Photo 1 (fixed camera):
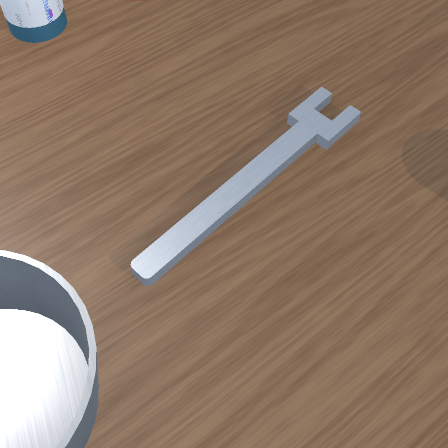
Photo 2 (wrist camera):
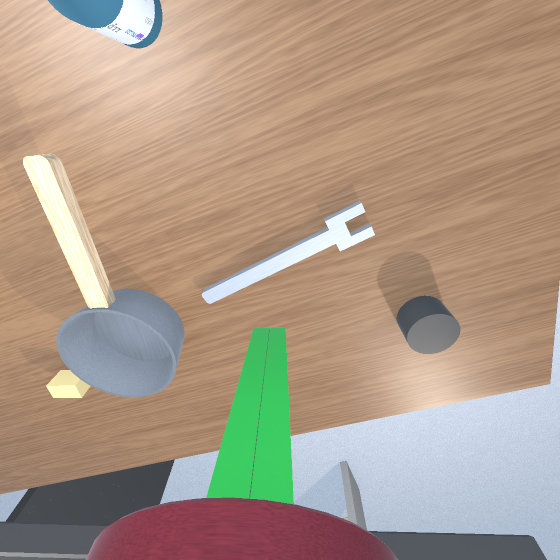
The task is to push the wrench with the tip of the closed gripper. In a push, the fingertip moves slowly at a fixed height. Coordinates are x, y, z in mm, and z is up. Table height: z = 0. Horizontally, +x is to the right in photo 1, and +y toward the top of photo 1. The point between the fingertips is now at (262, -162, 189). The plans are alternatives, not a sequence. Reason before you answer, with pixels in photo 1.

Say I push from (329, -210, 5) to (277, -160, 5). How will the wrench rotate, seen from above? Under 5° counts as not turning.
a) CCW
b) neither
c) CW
Center of mass: (258, 173)
Path: (326, 181) to (249, 125)
Looking along the push, its line passes 28 mm right of the center of mass.
Pushing on the right turns it counterclockwise.
Answer: a

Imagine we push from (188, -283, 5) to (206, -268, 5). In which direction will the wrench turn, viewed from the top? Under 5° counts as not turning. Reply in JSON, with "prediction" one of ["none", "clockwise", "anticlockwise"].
Center of mass: (258, 173)
Path: (108, 276) to (139, 254)
The line of the push goes through the center of mass.
That leaves almost no lever to turn it.
Answer: {"prediction": "none"}

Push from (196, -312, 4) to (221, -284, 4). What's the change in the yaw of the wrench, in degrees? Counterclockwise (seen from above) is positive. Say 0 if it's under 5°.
Center of mass: (258, 173)
Path: (116, 319) to (162, 277)
Looking along the push, its line passes 8 mm right of the center of mass.
The fingertip meets that side 50° from head-on, so it slides along it, and the force ends up near the center of mass.
Answer: 0

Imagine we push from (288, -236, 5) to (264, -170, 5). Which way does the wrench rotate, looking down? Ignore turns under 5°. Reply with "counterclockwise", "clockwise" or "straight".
Center of mass: (258, 173)
Path: (268, 212) to (231, 135)
Looking along the push, its line passes 5 mm left of the center of mass.
Pushing on the left turns it clockwise.
Answer: clockwise
